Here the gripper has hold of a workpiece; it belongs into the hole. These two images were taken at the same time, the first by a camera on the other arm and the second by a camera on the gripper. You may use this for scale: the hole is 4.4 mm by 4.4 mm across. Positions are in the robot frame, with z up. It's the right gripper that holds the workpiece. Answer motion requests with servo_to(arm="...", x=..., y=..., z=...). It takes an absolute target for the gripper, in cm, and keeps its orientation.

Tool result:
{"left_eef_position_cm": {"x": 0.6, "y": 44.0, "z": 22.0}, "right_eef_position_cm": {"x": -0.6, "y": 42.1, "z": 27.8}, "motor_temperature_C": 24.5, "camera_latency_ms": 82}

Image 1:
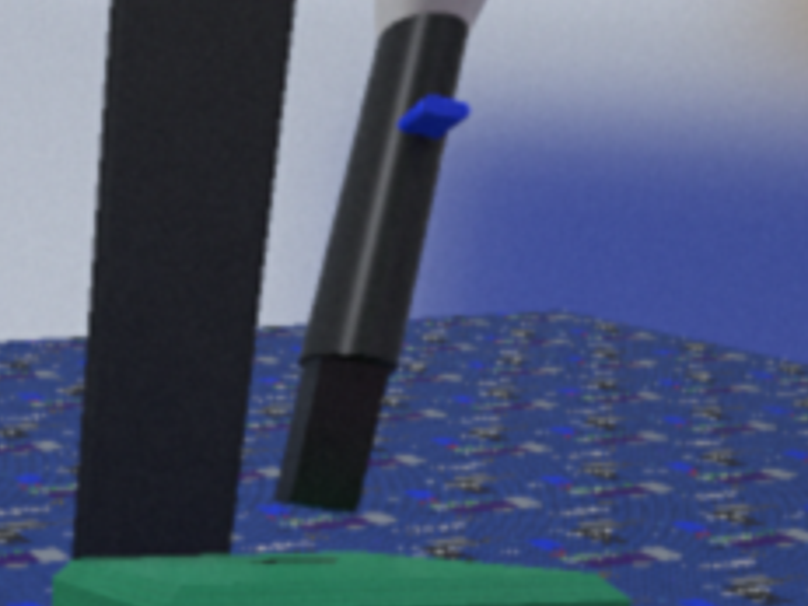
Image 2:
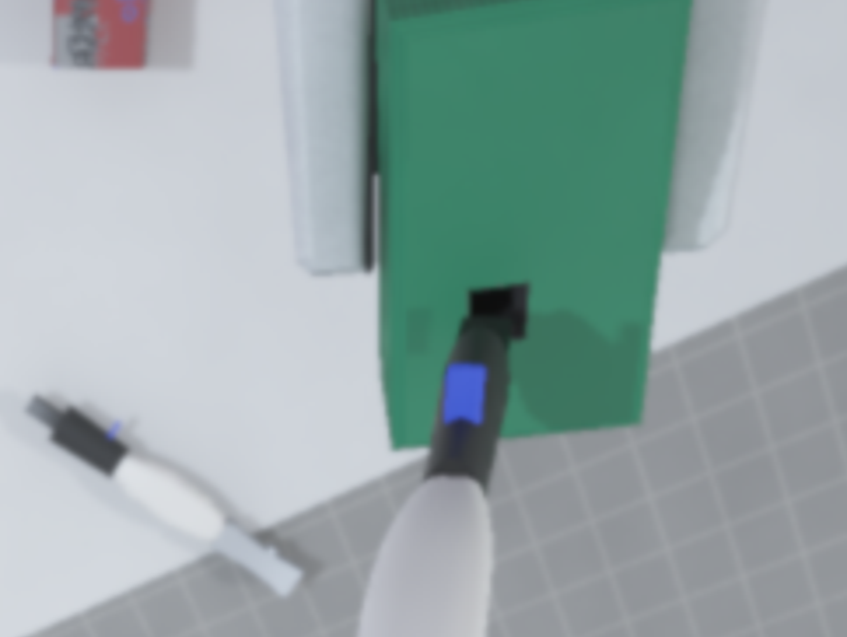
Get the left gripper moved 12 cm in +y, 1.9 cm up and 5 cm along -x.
servo_to(arm="left", x=-4.4, y=56.0, z=23.9)
